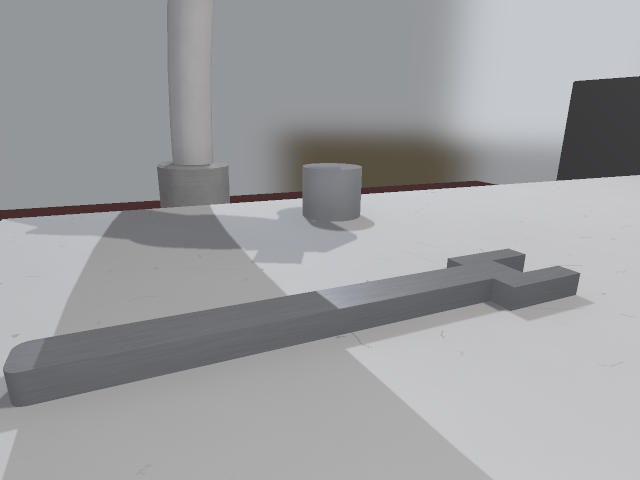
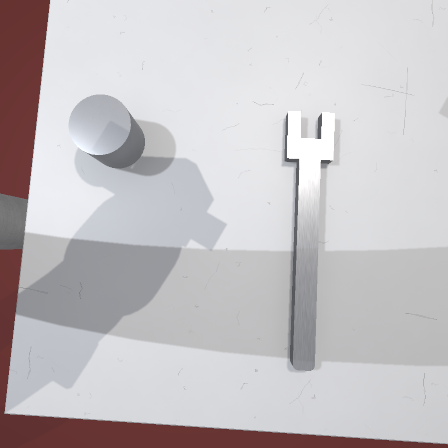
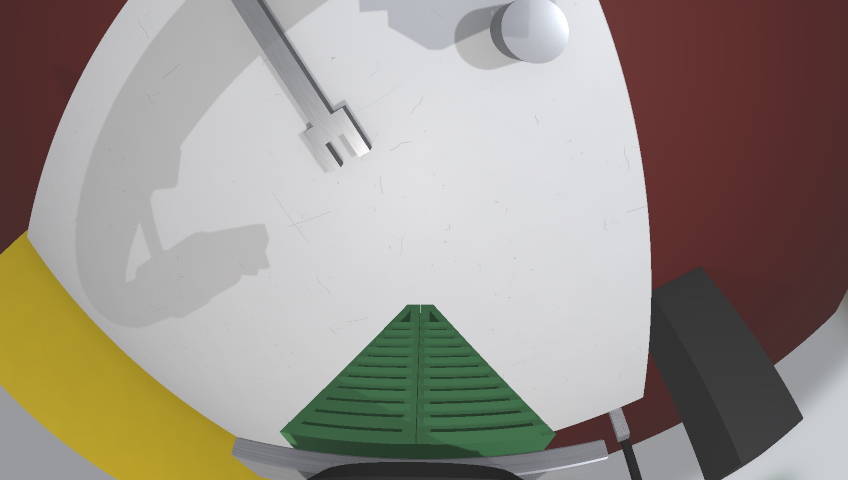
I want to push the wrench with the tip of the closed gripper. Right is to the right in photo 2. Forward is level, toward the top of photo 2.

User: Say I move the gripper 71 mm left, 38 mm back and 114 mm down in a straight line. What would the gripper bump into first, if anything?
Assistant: Nothing
